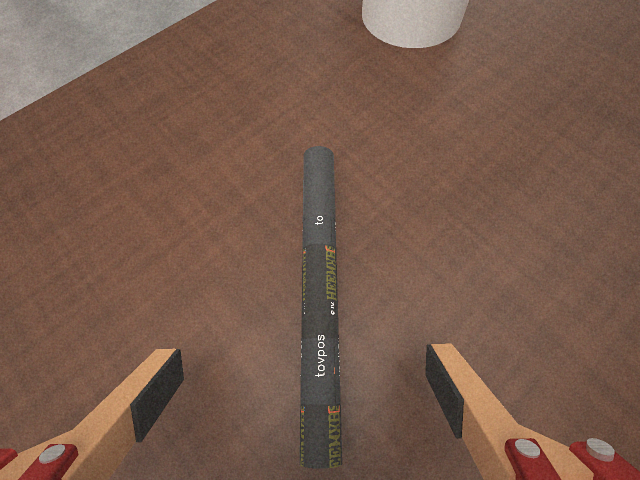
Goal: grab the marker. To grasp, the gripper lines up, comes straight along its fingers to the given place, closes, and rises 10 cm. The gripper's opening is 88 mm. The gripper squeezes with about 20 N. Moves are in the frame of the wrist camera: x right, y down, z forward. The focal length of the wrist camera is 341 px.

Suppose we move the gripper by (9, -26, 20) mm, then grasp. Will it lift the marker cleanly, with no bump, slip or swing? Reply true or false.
false

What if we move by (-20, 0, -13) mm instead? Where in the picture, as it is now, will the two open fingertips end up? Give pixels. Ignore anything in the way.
(105, 378) and (375, 374)

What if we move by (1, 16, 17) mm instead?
(201, 387) and (415, 384)

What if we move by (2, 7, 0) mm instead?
(187, 382) and (430, 378)

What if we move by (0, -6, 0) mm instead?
(182, 347) and (425, 342)

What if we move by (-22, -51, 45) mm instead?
(174, 228) and (351, 224)

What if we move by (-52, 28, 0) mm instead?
(39, 439) and (279, 436)
